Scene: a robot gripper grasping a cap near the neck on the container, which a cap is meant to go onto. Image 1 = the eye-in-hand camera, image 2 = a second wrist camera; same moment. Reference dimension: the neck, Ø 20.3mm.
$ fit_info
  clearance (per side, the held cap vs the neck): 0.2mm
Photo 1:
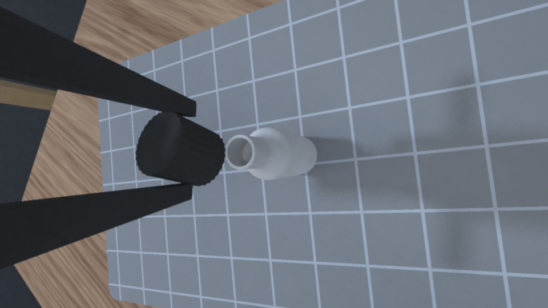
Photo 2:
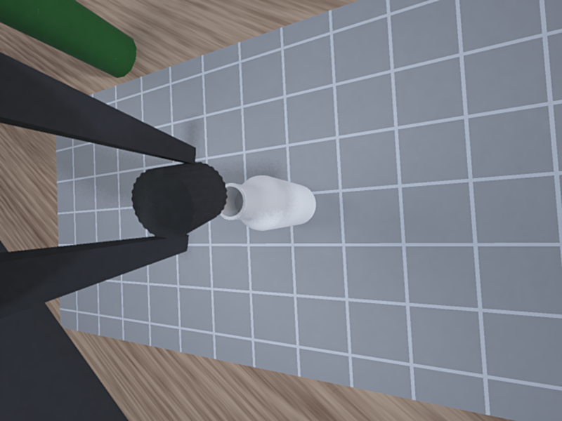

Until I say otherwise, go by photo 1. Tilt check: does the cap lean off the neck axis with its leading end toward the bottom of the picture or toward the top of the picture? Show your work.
Leading end at [203, 158]
20 mm back along its center line: [167, 145]
If it were straight, that would be at [169, 158]
The difference has a component of 12.6 px toward the top of the picture
At about 2.52 px/mm, that's 12.6 / 2.52 = 5.0 mm
Its tail end leans asin(5.0 / 20) = 14° that way, so its leading end points toward the bottom of the picture
Answer: down

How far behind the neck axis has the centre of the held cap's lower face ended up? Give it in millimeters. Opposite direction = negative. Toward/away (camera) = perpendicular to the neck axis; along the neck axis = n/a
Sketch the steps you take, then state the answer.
Photo 1: leading end at [203, 158], neck at [239, 152]
Photo 2: leading end at [200, 191], neck at [230, 201]
Let g be the gap along the axis, d the offset away from photo 1's camera, and s the offset downward in photo 1
s ≈ 3.7 mm
In photo 1 it looks 16.5 mm out along the axis: 0.52 g + 0.85 d - 0.02 s = 16.5
In photo 2 it looks 13.1 mm out along the axis: 0.55 g - 0.83 d - 0.03 s = 13.1
Solving: g = 27.8 mm, d = 2.5 mm
Answer: 2.5

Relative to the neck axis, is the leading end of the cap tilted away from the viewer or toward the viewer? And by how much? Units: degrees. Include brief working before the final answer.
Leading end at [203, 158]
20 mm back along its center line: [167, 145]
If it were straight, that would be at [169, 158]
The difference has a component of 4.7 px away from the viewer
At about 1.89 px/mm, that's 4.7 / 1.89 = 2.5 mm
Its tail end leans asin(2.5 / 20) = 7° that way, so its leading end points toward the viewer
Answer: toward, 7°
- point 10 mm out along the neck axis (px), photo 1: [229, 151]
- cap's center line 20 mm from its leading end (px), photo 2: [170, 202]
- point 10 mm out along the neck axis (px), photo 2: [219, 201]
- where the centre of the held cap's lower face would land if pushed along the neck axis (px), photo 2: [234, 195]
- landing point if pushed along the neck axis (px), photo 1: [235, 158]
